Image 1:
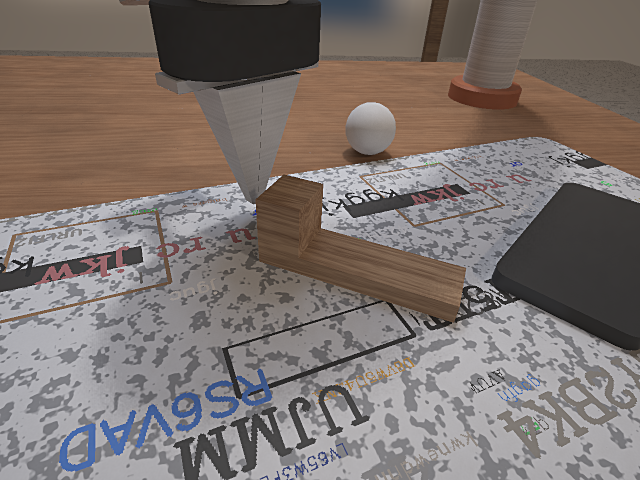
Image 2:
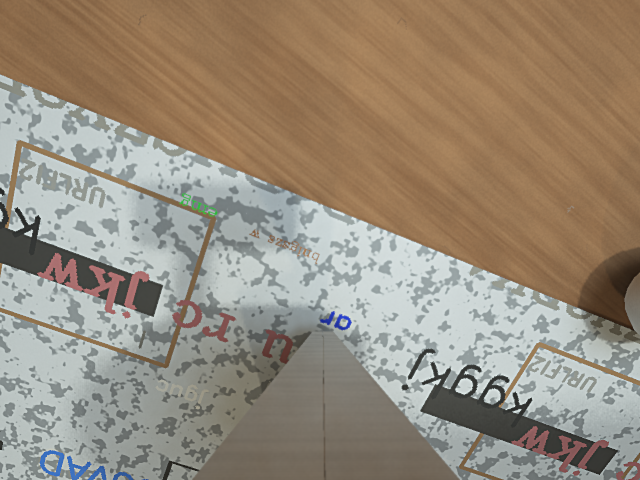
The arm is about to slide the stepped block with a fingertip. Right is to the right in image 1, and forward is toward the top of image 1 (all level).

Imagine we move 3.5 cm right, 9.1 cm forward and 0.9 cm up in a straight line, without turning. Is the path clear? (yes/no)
yes
